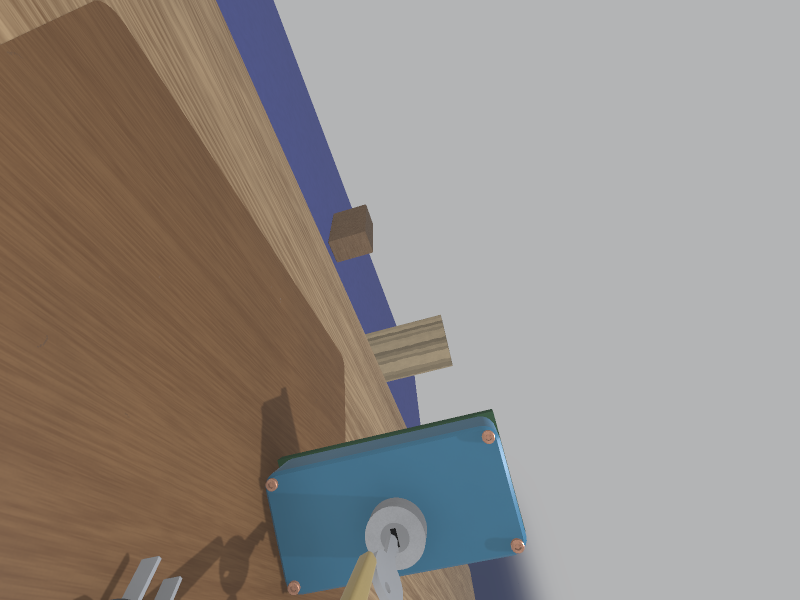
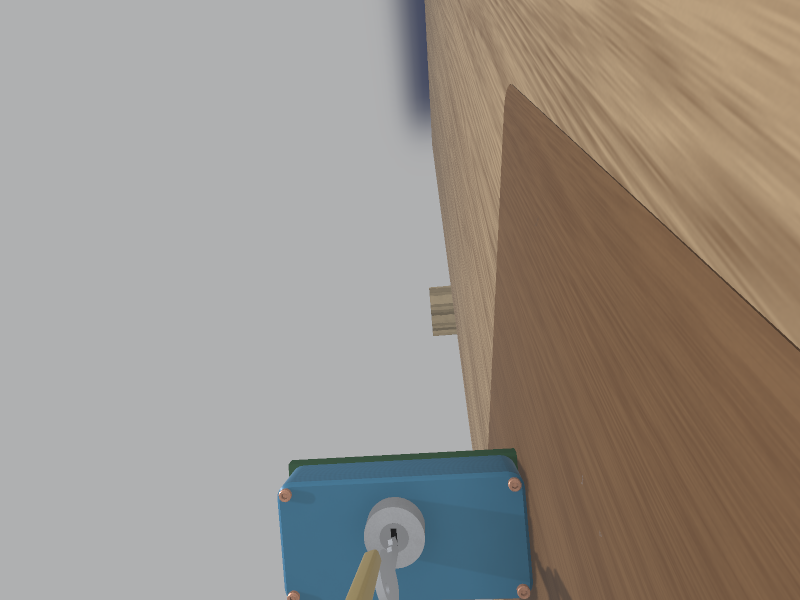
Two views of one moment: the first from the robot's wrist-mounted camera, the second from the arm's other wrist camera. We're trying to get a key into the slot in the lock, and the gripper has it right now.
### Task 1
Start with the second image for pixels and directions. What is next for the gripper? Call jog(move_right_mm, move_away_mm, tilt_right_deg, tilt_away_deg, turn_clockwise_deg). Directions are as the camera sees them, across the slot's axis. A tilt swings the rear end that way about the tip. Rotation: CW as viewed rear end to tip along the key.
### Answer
jog(0.0, 0.0, 2, 2, 17)
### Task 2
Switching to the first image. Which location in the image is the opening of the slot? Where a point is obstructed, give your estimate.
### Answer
(394, 537)
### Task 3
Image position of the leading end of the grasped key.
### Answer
(394, 539)
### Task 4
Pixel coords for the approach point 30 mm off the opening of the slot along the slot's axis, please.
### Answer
(384, 576)
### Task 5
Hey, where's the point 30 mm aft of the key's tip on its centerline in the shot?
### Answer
(386, 580)
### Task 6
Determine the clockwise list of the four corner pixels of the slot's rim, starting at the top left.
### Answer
(389, 529), (395, 527), (400, 546), (394, 548)
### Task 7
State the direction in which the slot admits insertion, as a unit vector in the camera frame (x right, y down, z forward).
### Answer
[0.13, 0.06, 0.99]
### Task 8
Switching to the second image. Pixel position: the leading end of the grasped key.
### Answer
(394, 539)
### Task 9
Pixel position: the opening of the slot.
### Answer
(394, 537)
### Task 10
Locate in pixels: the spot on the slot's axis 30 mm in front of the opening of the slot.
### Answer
(387, 581)
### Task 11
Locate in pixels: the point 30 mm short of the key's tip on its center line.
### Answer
(385, 580)
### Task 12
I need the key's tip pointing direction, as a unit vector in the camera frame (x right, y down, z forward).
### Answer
[0.10, 0.03, 0.99]
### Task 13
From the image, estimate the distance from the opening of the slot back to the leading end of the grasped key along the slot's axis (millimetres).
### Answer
1.4 mm
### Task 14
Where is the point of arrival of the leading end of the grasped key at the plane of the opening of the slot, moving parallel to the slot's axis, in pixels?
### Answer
(394, 537)
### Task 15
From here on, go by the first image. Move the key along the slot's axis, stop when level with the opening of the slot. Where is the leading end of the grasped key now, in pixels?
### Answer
(394, 537)
